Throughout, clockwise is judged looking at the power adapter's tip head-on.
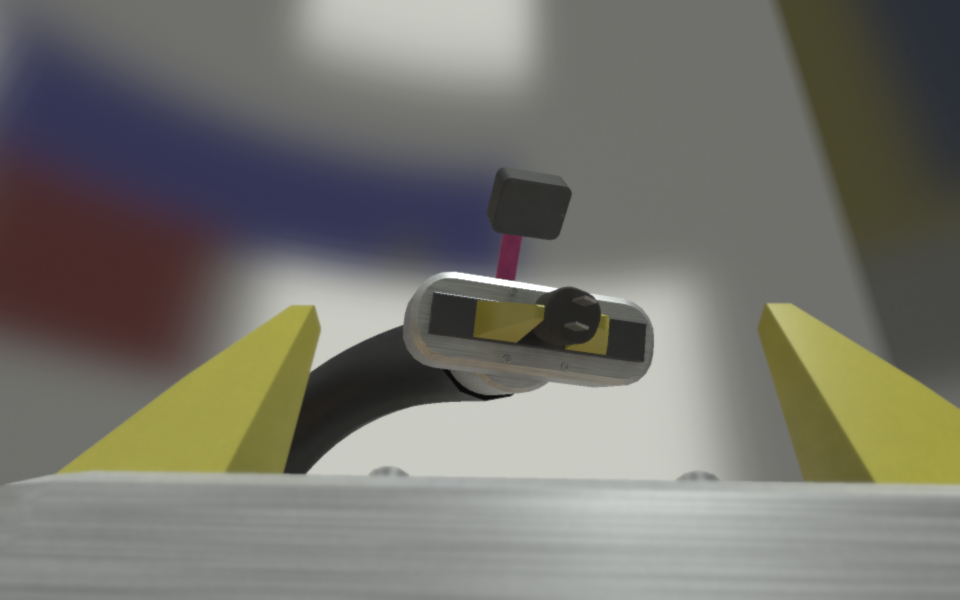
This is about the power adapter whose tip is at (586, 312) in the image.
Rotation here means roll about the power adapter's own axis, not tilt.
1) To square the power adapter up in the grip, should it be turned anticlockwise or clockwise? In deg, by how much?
13 deg anticlockwise
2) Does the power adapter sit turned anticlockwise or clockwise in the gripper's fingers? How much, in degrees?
13 deg clockwise
